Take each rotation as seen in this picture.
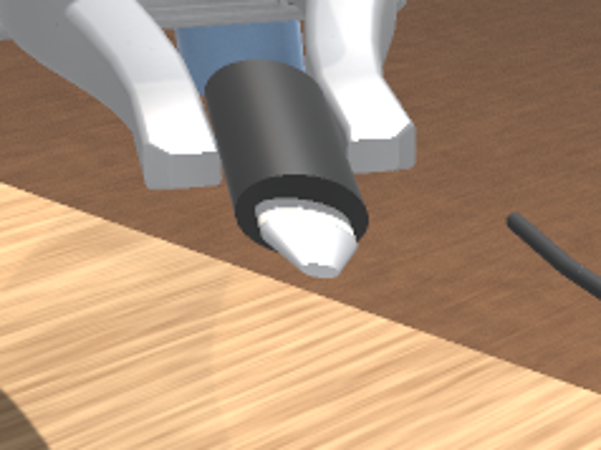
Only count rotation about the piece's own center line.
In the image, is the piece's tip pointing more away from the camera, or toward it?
toward
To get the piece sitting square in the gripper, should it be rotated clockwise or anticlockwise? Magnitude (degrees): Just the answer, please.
16° anticlockwise
